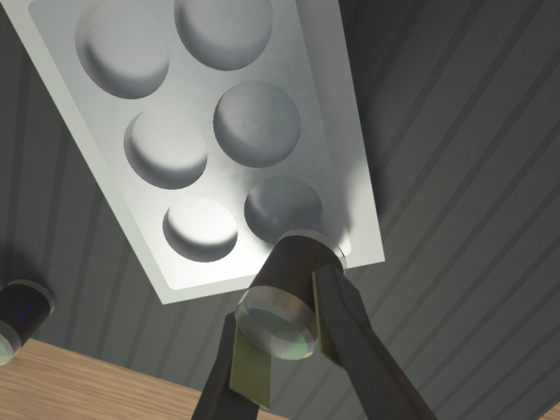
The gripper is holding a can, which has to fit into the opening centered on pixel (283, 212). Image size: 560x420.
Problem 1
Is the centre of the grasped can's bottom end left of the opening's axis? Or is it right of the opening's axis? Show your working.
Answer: Leading end at (312,254), opening at (283,212)
Gap along the axis ≈ 8.5 mm
Pushed straight in, it lands at (312,243)
Its miss has a component of 29.1 px right
Scale that way ≈ 2.14 px/mm
Offset = 29.1 / 2.14 = 13.6 mm
Final answer: Right
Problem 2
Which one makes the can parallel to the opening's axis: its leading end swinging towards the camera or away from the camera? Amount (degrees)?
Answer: Away, 12°
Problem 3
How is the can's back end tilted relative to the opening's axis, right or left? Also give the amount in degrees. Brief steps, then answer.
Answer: Leading end at (312,254)
30 mm back along its center line: (286,304)
If it were straight, that would be at (315,297)
The difference has a component of 28.8 px left
At about 2.57 px/mm, that's 28.8 / 2.57 = 11.2 mm
Its back end leans asin(11.2 / 30) = 22° that way, so its leading end points right
Final answer: Left, 22°
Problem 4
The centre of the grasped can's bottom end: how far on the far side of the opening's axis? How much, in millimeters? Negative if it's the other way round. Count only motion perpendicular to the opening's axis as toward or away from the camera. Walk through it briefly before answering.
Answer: Leading end at (312,254), opening at (283,212)
Gap along the axis ≈ 8.5 mm
Pushed straight in, it lands at (312,243)
Its miss has a component of 31.3 px away from the camera
Scale that way ≈ 1.86 px/mm
Offset = 31.3 / 1.86 = 16.8 mm
Final answer: +16.8
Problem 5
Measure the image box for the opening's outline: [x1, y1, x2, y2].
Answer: [243, 176, 322, 245]
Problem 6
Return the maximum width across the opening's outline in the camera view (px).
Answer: 79 px
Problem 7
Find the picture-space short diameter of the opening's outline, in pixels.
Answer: 70 px
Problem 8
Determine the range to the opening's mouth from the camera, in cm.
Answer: 16.6 cm
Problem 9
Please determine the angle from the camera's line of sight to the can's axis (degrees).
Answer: 49°
